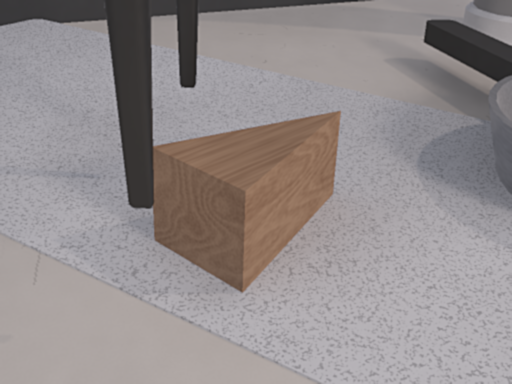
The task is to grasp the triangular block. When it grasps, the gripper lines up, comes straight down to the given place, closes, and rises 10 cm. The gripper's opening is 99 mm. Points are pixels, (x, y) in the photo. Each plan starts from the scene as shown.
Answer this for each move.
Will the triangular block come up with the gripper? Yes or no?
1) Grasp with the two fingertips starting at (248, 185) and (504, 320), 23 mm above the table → No
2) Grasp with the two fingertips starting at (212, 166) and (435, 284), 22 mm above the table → Yes
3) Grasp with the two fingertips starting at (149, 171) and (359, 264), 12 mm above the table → Yes
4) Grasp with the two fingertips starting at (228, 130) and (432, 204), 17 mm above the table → Yes
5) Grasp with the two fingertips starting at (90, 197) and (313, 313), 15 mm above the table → No
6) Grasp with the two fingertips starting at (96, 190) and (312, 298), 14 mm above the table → No
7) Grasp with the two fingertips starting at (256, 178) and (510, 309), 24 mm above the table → No
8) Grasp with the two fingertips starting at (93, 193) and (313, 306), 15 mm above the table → No
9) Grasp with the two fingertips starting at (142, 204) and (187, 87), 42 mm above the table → No
